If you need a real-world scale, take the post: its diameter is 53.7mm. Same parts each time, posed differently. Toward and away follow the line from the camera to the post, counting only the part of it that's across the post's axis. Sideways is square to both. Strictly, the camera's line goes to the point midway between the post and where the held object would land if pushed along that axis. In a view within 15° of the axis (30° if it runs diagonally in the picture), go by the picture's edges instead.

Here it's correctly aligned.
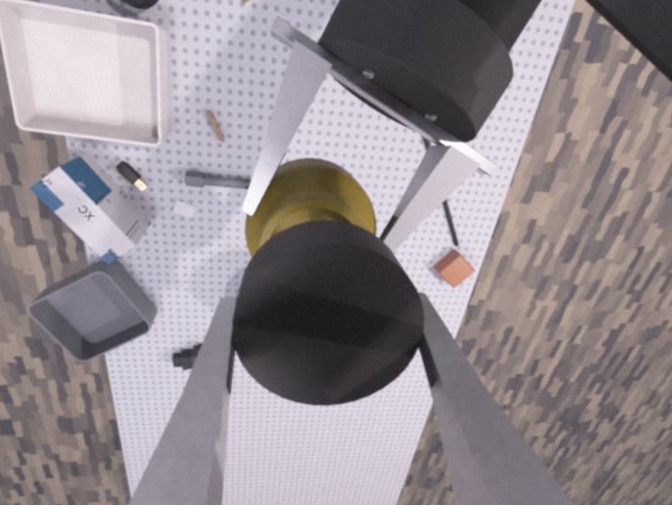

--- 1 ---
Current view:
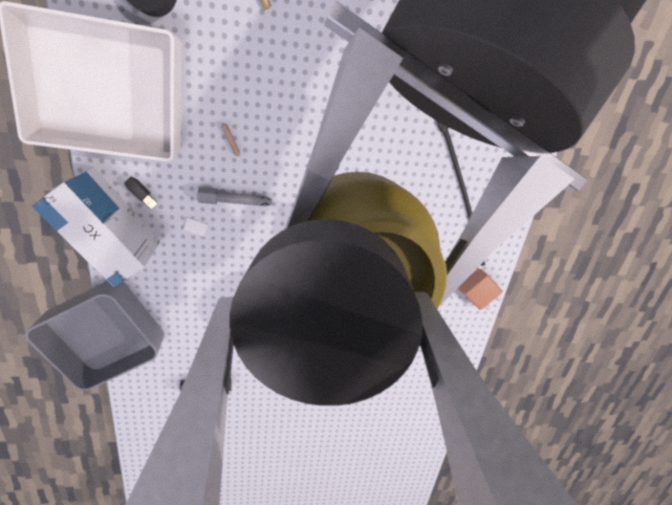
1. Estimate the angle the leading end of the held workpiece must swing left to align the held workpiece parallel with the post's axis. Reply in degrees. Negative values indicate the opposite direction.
7

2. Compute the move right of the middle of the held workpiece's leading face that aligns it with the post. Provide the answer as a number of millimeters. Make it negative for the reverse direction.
19
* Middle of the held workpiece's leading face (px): (325,298)
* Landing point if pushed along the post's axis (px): (324,291)

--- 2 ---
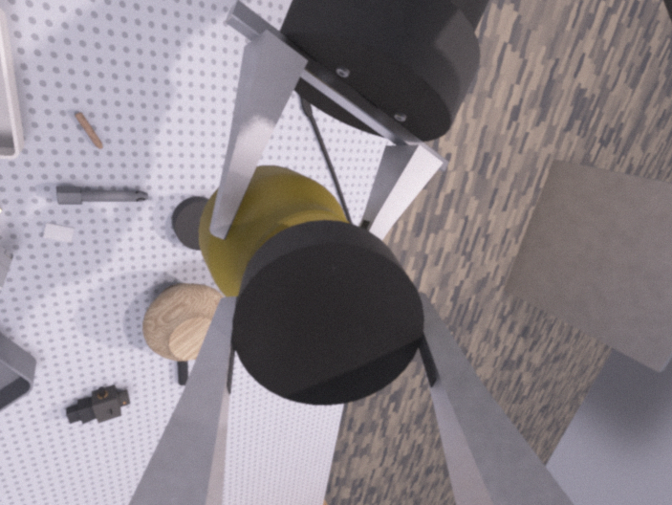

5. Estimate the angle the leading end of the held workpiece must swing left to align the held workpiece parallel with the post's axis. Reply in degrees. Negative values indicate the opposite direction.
16

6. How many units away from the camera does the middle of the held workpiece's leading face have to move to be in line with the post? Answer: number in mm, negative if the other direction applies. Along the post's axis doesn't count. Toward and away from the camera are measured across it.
3

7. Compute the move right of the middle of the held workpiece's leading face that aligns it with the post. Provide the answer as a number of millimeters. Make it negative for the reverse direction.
3

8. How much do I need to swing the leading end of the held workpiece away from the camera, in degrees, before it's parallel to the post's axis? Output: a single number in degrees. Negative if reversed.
-14
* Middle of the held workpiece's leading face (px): (322,298)
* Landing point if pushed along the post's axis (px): (300,275)

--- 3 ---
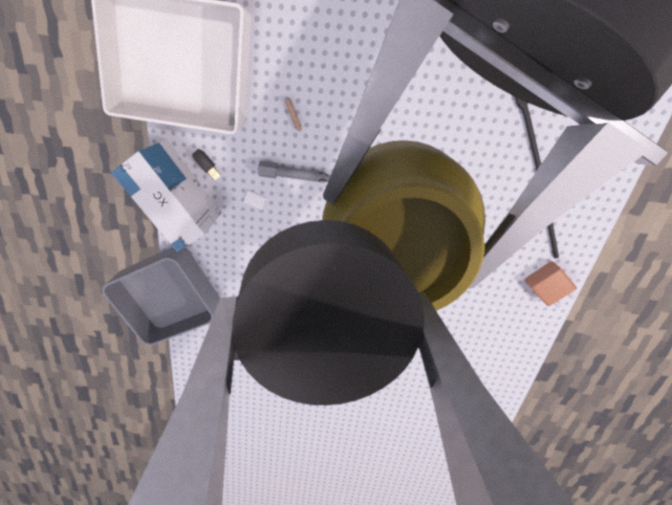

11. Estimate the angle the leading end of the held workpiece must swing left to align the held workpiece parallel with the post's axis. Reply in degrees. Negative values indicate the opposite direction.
-10

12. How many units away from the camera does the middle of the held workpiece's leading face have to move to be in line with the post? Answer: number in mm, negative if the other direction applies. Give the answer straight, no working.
-10

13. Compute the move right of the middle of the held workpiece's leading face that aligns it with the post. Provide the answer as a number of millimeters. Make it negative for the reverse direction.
31
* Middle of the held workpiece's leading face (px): (322,298)
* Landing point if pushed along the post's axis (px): (326,280)

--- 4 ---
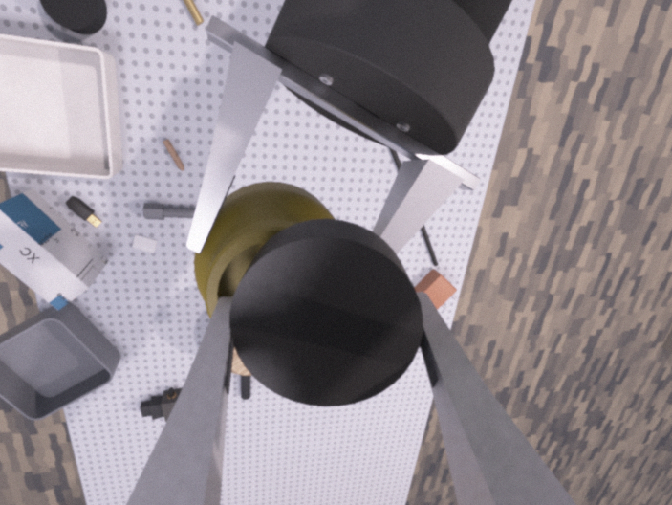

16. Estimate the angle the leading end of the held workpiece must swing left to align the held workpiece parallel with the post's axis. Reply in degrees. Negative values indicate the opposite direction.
10

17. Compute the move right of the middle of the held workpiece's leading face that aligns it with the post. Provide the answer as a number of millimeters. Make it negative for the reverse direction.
-17
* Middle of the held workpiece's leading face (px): (325,298)
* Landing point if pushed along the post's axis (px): (322,291)

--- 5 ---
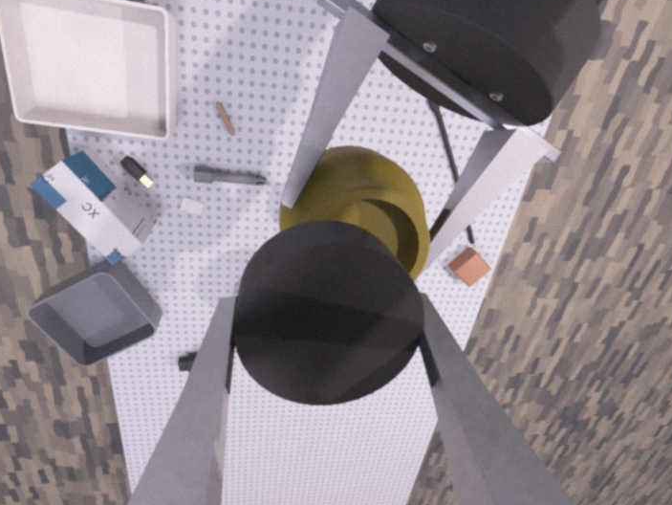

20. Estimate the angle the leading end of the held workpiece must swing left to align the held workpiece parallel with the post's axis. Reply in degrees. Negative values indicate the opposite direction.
-2

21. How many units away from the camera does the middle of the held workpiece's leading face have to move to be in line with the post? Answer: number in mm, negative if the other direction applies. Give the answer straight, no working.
-1

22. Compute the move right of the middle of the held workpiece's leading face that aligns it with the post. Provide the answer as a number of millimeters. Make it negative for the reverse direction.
22

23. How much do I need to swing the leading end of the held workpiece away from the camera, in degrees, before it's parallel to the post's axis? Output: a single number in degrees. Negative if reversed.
1
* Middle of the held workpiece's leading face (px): (321,298)
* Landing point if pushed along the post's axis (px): (315,271)

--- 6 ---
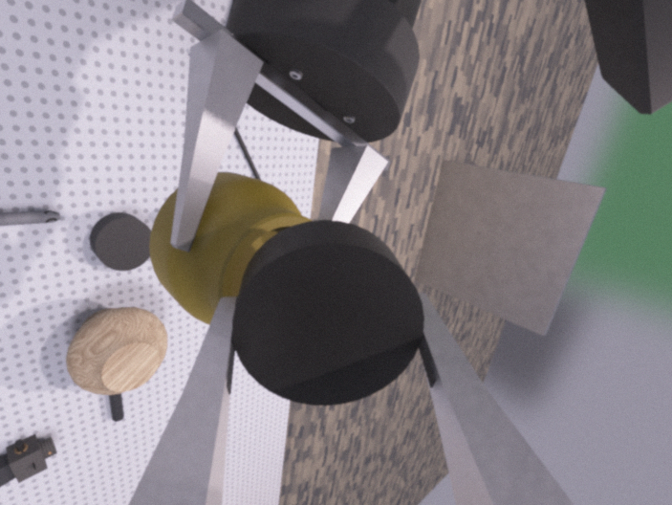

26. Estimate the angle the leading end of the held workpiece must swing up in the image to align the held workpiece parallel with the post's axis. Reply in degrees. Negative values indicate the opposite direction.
-22

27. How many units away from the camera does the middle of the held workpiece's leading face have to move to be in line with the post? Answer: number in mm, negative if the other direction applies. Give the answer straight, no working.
-2

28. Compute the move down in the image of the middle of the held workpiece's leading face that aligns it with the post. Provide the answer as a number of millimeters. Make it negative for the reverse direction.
2

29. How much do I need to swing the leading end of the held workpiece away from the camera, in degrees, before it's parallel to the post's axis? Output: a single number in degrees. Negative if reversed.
-27
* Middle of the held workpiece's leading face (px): (322,298)
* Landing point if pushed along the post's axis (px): (287,278)
